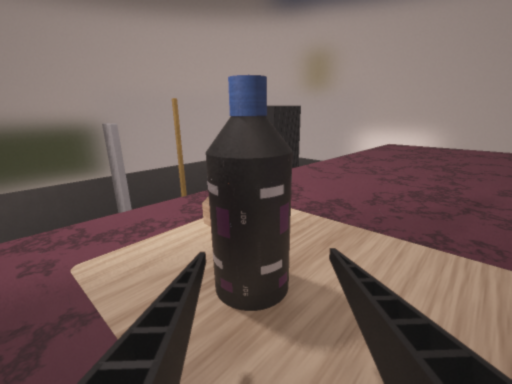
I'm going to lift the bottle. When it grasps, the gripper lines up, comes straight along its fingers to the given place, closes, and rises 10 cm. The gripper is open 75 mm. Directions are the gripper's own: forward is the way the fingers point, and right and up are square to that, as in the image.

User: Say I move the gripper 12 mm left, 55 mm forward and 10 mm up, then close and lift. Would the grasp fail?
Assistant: No

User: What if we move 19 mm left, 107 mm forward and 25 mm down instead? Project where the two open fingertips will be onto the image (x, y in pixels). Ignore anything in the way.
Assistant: [205, 223] and [278, 221]

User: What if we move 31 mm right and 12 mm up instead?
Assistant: [257, 237] and [382, 234]
